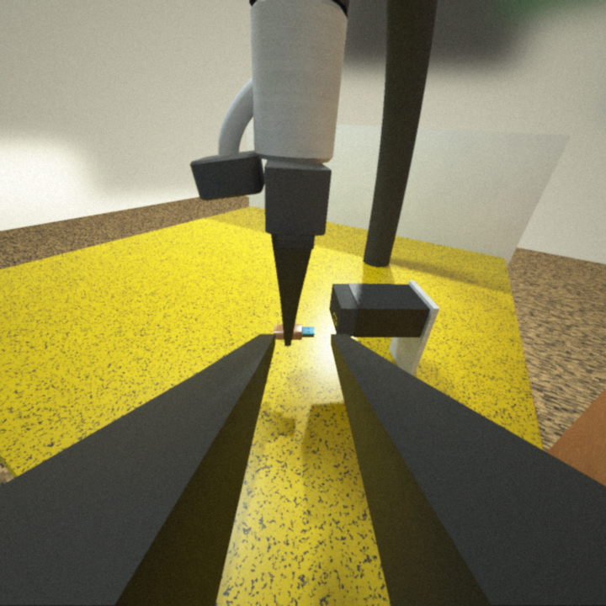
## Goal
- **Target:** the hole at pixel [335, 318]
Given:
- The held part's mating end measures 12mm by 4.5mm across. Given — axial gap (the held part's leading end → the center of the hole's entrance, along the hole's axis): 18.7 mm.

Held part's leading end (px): [314, 331]
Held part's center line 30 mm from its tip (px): [283, 332]
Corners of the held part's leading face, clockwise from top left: [314, 326], [314, 333], [314, 337], [314, 330]
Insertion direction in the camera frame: [1.00, 0.01, 0.10]
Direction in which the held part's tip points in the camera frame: [1.00, 0.00, -0.02]
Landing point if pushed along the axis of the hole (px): [333, 331]
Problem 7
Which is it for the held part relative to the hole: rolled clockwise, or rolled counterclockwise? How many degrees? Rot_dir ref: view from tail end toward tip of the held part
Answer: Hard to tell from this view: somewhere between 16° clockwise and 22° counterclockwise. A closer look or another angle would help.
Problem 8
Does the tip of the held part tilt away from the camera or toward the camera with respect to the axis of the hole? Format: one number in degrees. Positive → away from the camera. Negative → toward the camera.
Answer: -6
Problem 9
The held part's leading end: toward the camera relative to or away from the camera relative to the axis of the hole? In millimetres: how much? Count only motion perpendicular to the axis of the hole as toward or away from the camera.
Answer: Unclear from this view: somewhere between 1.0 mm away and 20.0 mm away. I'd look again from closer, or from another side.
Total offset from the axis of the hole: 15.8 mm
